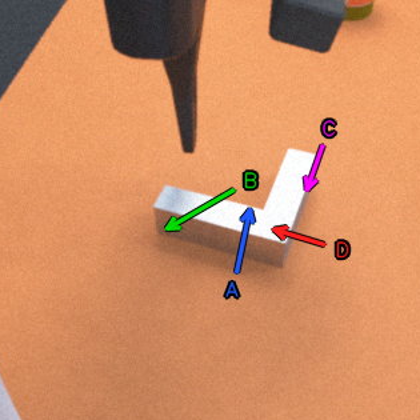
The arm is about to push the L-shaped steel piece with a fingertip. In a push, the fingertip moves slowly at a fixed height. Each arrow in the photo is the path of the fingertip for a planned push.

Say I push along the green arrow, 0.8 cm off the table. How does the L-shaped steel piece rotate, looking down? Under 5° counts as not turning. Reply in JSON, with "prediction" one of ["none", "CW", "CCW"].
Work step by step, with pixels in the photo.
The push goes from [233, 190] to [167, 228].
In the photo, it goes mostly left.
The center of mass is at [250, 213]. Projected to the push's height, it's at [250, 218].
The push's line passes above the center of mass.
Pushing left, above the center of mass, turns it counterclockwise.
Answer: {"prediction": "CCW"}
